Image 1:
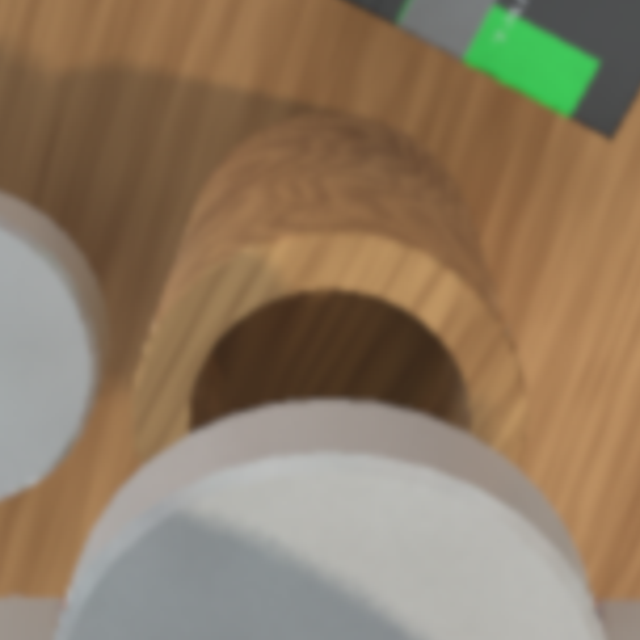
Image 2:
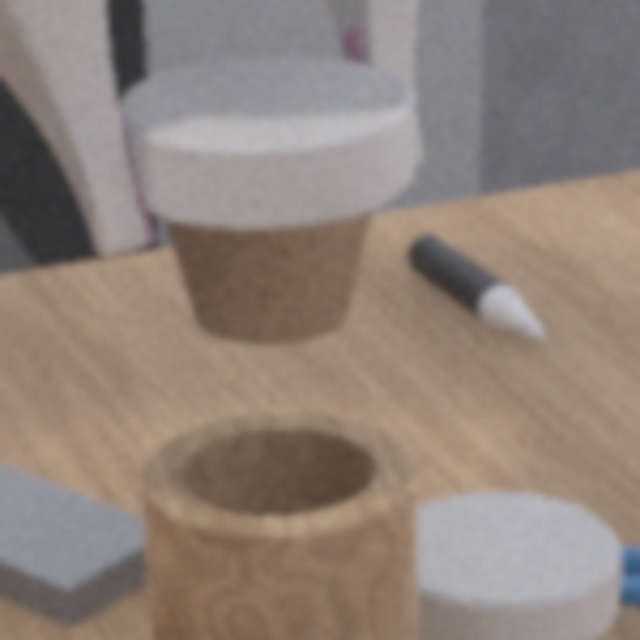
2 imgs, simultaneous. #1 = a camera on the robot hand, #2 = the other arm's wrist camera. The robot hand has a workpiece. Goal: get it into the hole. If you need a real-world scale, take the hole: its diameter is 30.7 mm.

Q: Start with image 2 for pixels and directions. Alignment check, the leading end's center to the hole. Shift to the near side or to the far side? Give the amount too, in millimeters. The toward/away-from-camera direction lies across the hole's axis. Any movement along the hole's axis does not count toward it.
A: 0 mm
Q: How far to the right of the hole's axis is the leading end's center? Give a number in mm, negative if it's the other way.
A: 0
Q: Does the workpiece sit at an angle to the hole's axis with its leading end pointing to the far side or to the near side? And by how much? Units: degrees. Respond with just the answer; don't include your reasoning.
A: 0°
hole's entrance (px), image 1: (329, 424)
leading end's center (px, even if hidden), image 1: (330, 529)
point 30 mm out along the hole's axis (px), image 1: (329, 548)
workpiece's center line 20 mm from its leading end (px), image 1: (330, 635)
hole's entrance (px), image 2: (278, 470)
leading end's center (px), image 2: (271, 314)
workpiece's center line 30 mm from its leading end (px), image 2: (264, 117)
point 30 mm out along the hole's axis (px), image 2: (271, 289)
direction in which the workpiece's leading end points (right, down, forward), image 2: [0.05, 0.85, 0.52]
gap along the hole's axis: 26 mm
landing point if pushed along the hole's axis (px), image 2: (277, 470)
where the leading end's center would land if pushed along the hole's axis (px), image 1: (331, 424)
